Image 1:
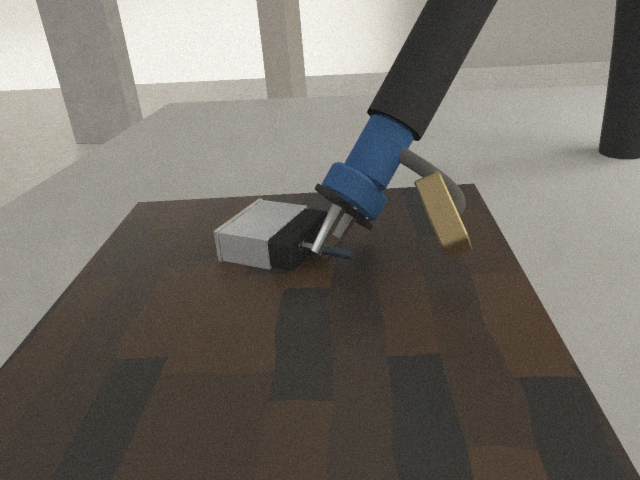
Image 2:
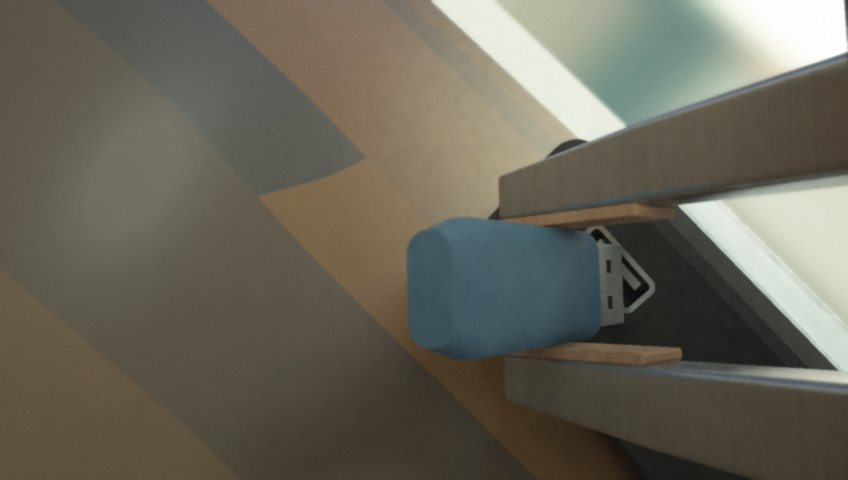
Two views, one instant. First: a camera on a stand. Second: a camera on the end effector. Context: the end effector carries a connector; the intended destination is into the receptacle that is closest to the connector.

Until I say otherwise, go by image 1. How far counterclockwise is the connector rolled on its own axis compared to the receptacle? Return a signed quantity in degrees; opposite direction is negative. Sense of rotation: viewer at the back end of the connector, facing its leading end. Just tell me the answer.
-40
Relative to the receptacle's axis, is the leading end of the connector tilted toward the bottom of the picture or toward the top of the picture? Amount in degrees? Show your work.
Leading end at (304, 245)
30 mm back along its center line: (333, 251)
If it were straight, that would be at (333, 250)
The difference has a component of 1.3 px toward the bottom of the picture
At about 1.1 px/mm, that's 1.3 / 1.1 = 1.2 mm
Its back end leans asin(1.2 / 30) = 2° that way, so its leading end points toward the top of the picture
Final answer: Up, 2°
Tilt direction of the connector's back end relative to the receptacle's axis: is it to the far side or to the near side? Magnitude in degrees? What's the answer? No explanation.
0°
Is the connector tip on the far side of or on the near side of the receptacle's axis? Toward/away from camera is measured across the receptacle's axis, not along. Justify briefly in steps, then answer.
Image 1: leading end at (304, 245), receptacle at (302, 244)
Image 2: leading end at (608, 284), receptacle at (611, 267)
Let g be the gap along the axis, d the offset away from image 1's camera, and s the offset downward in image 1
s ≈ 0.5 mm
In image 1 it looks 2.1 mm out along the axis: 0.89 g + 0.45 d = 2.1
In image 2 it looks 2.6 mm across the axis (down is positive): 0.98 d + 0.22 s = 2.6
Solving: g = 1.1 mm, d = 2.5 mm
Final answer: Far side
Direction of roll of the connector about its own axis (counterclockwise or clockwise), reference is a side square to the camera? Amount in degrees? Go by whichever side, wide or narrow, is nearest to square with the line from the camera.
Hard to tell from this view: somewhere between 36° clockwise and 0°. I'd look again from closer, or from another side.
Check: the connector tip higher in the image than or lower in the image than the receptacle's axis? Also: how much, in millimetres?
Lower, 0.5 mm
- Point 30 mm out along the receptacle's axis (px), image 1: (331, 249)
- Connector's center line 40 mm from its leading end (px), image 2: (474, 287)
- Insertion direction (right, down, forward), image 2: [0.55, 0.04, 0.84]
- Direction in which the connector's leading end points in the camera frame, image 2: [0.58, 0.04, 0.81]
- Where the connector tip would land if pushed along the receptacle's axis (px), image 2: (611, 284)
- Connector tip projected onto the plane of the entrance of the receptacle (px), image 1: (303, 245)
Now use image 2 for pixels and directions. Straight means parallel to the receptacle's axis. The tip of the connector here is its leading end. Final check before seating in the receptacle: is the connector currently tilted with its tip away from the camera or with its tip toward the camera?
It is tilted with its tip 2° toward the camera.
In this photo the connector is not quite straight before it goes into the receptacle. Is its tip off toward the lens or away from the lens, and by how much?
Toward the lens, 2°
